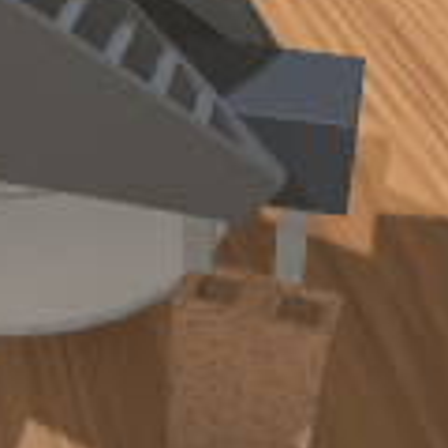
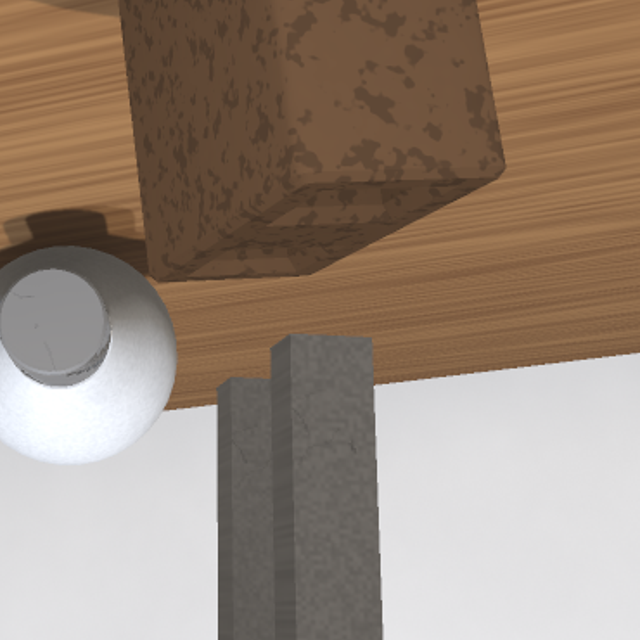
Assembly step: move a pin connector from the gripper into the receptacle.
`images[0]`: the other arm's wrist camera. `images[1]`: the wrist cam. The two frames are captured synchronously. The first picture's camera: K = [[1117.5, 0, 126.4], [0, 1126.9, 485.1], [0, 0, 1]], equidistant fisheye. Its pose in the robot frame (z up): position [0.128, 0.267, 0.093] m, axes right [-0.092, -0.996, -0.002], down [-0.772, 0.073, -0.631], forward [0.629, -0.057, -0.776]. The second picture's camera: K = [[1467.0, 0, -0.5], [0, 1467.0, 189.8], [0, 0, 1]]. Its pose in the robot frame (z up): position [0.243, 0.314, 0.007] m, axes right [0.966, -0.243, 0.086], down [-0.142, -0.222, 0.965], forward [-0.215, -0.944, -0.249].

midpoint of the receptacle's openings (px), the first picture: (259, 296)
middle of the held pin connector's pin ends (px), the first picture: (243, 267)
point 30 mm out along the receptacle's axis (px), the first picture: (278, 108)
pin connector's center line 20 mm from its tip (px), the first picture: (248, 151)
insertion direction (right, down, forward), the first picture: [0.00, 0.63, 0.78]
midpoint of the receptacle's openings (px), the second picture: (307, 236)
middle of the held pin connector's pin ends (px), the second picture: (286, 365)
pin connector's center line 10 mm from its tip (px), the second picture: (290, 578)
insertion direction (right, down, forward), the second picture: [-0.09, -0.96, 0.25]
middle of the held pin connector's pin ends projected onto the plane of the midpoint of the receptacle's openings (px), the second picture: (267, 229)
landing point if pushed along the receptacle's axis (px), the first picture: (240, 306)

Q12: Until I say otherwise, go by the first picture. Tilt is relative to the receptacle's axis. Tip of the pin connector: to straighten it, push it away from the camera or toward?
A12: Toward

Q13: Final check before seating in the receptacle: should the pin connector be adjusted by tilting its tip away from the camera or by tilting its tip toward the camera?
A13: It should be adjusted by tilting its tip 7° toward the camera.

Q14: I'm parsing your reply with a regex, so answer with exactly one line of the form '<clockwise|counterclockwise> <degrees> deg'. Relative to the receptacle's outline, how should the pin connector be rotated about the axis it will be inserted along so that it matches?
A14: clockwise 8 deg

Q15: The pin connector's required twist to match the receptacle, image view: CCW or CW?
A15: CW

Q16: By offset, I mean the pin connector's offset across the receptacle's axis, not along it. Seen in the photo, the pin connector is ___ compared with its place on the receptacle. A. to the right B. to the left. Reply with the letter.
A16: B

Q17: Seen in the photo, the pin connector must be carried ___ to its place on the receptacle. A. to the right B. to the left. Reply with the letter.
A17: A

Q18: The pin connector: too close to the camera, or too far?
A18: Too close

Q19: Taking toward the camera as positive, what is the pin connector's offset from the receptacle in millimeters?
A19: 2.5 mm

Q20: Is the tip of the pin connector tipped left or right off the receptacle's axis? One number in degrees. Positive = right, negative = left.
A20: 2

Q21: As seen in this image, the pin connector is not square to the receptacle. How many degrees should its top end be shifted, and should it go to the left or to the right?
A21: 2 degrees, to the right

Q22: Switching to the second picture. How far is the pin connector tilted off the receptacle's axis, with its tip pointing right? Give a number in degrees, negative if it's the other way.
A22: 6

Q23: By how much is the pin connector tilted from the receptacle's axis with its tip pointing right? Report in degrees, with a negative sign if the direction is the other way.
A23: 6

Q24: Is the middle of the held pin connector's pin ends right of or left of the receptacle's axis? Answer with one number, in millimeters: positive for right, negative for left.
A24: -1.9

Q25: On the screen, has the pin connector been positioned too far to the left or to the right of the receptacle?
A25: It has been positioned too far to the left.
